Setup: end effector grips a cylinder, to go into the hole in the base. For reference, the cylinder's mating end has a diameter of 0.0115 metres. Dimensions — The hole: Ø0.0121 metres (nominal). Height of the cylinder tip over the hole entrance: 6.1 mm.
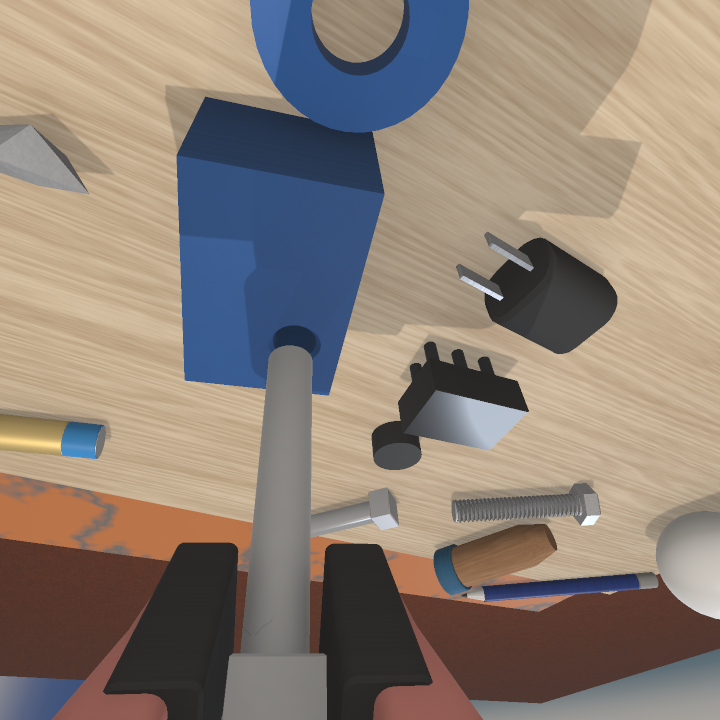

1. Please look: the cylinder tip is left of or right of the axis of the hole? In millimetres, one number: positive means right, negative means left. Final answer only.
-0.8
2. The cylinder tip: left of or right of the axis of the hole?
left
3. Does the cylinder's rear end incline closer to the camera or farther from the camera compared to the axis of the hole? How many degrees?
0 degrees
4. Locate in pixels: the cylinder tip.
(290, 361)
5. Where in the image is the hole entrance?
(294, 344)
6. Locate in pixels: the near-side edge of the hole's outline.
(295, 328)
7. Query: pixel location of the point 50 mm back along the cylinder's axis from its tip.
(280, 544)
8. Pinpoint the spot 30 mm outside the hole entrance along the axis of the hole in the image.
(289, 434)
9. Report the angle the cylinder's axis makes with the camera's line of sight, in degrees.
46 degrees
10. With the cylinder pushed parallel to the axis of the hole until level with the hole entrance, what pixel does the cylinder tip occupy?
(291, 345)
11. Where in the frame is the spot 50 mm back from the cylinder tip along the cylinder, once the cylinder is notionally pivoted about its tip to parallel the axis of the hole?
(279, 543)
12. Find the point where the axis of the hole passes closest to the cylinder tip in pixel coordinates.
(293, 360)
